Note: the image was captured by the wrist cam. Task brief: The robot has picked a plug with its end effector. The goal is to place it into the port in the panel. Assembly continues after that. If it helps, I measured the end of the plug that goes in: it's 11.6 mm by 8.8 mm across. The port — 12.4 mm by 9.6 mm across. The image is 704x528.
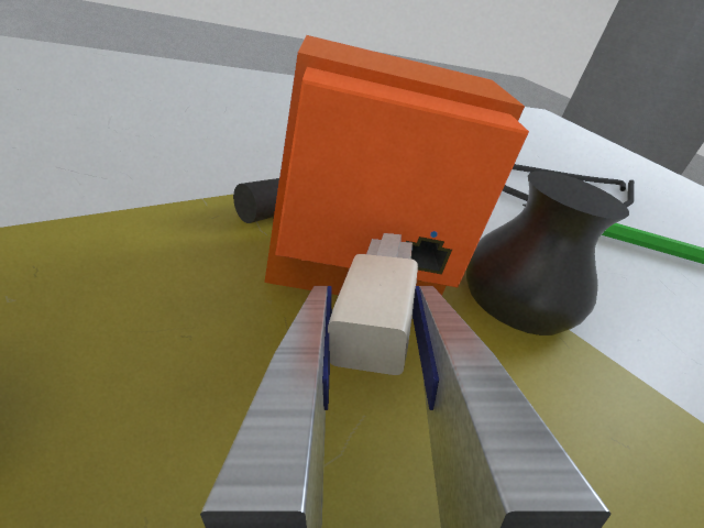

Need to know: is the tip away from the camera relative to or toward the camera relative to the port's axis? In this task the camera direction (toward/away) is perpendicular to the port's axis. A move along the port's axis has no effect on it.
Toward
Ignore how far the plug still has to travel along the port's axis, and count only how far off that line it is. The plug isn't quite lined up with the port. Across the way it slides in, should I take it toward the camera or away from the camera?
away
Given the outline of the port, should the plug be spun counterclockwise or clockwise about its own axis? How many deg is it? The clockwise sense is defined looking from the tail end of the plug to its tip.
Clockwise, 12°
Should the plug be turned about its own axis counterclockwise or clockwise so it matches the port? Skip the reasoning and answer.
Clockwise
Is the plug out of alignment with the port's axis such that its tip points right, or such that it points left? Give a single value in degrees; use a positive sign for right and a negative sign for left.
10
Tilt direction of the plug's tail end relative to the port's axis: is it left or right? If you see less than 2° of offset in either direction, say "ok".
Left
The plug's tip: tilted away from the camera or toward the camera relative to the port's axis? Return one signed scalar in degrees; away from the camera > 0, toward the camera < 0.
9
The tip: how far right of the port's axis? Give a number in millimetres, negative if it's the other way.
-9.1
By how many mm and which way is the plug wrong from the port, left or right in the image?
9.1 mm left
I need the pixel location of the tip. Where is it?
(391, 250)
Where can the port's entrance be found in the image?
(424, 257)
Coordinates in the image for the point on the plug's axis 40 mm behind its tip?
(369, 334)
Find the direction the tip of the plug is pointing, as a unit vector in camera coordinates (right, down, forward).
[0.20, -0.47, 0.86]
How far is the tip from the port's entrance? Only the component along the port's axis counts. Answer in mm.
4.3 mm
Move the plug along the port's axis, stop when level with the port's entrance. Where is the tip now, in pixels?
(390, 242)
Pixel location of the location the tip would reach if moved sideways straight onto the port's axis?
(426, 265)
